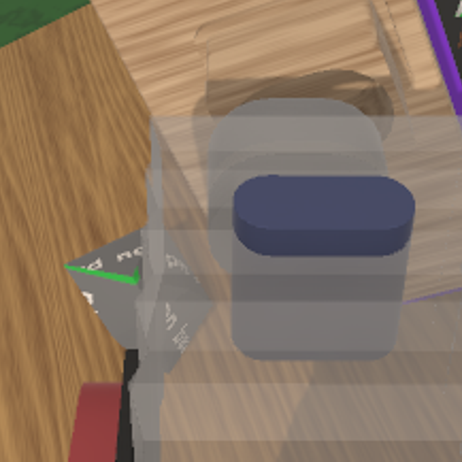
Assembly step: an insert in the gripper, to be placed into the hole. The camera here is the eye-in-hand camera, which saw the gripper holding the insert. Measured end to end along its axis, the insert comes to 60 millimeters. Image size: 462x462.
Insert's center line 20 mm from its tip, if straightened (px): [303, 245]
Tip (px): [294, 144]
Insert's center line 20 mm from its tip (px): [304, 246]
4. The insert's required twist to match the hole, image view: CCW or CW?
CCW
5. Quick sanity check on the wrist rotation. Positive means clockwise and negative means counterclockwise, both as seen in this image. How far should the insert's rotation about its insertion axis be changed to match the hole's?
-21°
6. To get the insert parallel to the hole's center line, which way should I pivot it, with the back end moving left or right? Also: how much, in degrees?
0°
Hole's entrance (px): [312, 124]
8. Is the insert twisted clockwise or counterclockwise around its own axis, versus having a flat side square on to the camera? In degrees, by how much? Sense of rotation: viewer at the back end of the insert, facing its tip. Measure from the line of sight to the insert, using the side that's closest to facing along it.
7° clockwise
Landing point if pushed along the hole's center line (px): [291, 110]
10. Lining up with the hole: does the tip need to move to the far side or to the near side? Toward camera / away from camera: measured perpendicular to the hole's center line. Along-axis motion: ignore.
Far side
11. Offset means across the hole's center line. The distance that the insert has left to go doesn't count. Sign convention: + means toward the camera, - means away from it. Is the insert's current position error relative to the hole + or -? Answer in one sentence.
The error is +.
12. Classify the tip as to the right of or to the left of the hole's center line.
Left
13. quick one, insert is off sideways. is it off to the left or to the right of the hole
to the left
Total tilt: 1°
